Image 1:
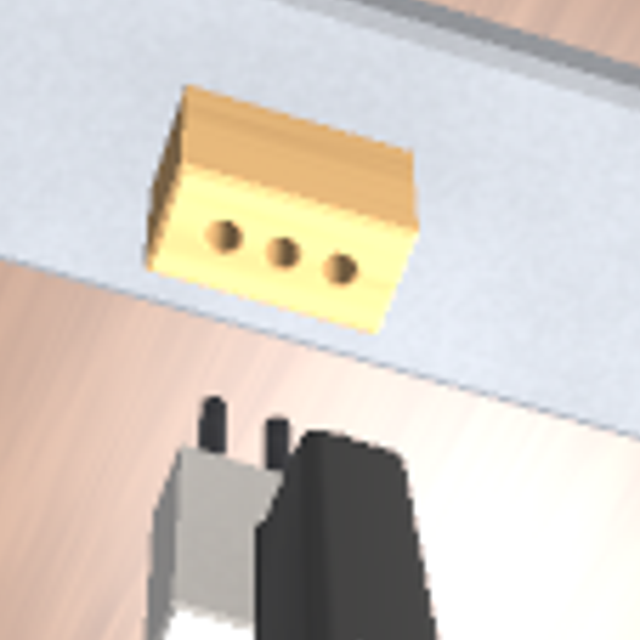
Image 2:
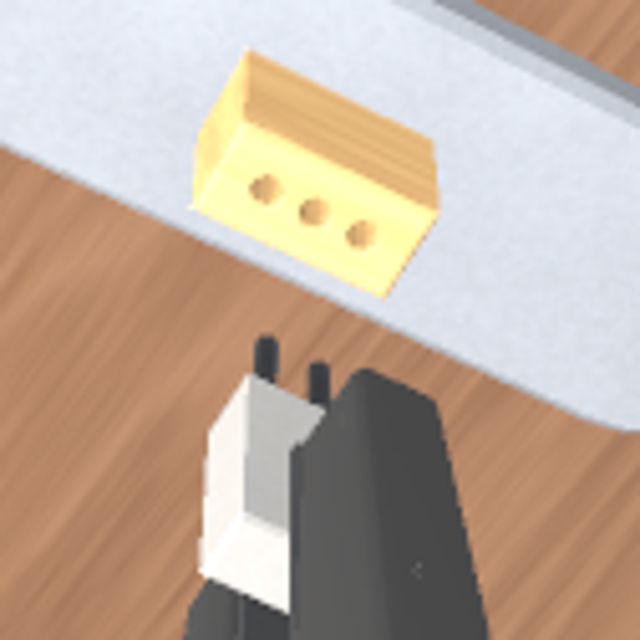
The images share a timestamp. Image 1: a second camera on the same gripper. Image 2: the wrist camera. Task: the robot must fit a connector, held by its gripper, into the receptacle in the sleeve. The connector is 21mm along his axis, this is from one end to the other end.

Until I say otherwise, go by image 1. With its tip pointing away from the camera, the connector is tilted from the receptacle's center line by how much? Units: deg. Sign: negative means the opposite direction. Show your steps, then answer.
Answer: If it were straight, the connector would be seen about 33° from end-on
It's seen about 34° from end-on
Its tail end leans 34 - 33 = 1° farther from the camera, so its tip points closer to the camera
So: -1
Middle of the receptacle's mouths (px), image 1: (280, 253)
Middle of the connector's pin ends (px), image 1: (277, 425)
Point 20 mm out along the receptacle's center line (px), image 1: (279, 445)
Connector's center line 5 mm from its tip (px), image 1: (277, 480)
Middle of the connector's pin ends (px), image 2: (319, 370)
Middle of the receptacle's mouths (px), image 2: (316, 214)
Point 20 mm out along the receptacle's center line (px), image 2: (316, 389)
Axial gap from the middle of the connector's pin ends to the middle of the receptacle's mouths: 18.1 mm
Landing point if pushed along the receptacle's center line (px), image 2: (318, 214)
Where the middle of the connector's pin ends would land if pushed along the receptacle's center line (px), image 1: (278, 254)

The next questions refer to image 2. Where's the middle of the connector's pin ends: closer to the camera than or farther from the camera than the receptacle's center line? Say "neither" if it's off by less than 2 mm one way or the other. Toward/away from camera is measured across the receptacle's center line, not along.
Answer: neither

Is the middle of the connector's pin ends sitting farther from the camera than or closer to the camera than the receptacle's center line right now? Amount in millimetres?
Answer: 0.0 mm
